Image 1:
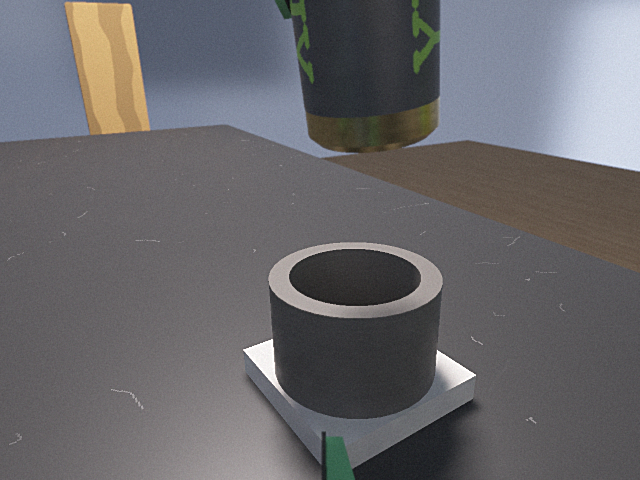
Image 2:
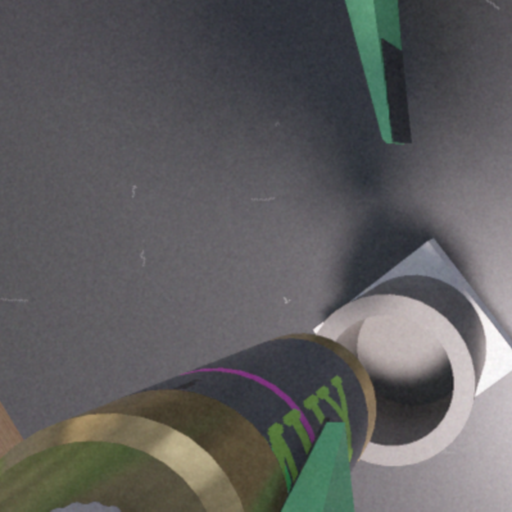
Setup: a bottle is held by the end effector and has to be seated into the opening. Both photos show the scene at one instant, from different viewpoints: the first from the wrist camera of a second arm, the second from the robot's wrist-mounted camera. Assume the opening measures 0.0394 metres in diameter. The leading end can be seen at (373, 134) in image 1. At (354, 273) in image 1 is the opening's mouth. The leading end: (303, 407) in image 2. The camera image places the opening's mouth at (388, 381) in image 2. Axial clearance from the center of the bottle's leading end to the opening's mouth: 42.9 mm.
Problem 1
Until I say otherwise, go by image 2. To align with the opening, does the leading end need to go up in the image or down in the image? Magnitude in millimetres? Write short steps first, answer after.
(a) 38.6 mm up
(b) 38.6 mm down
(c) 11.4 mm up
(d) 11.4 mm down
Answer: Leading end at (303, 407), opening at (388, 381)
Gap along the axis ≈ 42.9 mm
Pushed straight in, it lands at (373, 342)
Its miss has a component of 38.1 px up in the image
Scale that way ≈ 3.34 px/mm
Offset = 38.1 / 3.34 = 11.4 mm
So: d

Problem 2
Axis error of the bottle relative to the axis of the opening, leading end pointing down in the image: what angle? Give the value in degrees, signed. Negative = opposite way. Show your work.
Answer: Leading end at (303, 407)
30 mm back along its center line: (224, 470)
If it were straight, that would be at (206, 498)
The difference has a component of 26.7 px up in the image
At about 6.53 px/mm, that's 26.7 / 6.53 = 4.1 mm
Its tail end leans asin(4.1 / 30) = 8° that way, so its leading end points down in the image
So: 8

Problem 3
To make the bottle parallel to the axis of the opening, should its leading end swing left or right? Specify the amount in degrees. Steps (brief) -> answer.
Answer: Leading end at (303, 407)
30 mm back along its center line: (224, 470)
If it were straight, that would be at (206, 498)
The difference has a component of 17.6 px right
At about 6.37 px/mm, that's 17.6 / 6.37 = 2.8 mm
Its tail end leans asin(2.8 / 30) = 5° that way, so its leading end points left
So: right, 5 degrees

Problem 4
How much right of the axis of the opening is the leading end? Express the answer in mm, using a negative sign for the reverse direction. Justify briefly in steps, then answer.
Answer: Leading end at (303, 407), opening at (388, 381)
Gap along the axis ≈ 42.9 mm
Pushed straight in, it lands at (373, 342)
Its miss has a component of 14.7 px left
Scale that way ≈ 3.32 px/mm
Offset = 14.7 / 3.32 = 4.4 mm
So: -4.4

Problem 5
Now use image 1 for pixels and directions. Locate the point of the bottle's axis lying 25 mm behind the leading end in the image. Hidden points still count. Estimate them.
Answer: (365, 21)

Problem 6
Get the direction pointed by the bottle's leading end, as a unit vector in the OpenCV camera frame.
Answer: [0.12, 0.87, 0.48]

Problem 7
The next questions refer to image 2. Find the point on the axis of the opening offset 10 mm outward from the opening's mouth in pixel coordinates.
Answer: (376, 395)

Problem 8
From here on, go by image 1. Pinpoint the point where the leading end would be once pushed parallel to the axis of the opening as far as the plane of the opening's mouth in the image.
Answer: (370, 291)
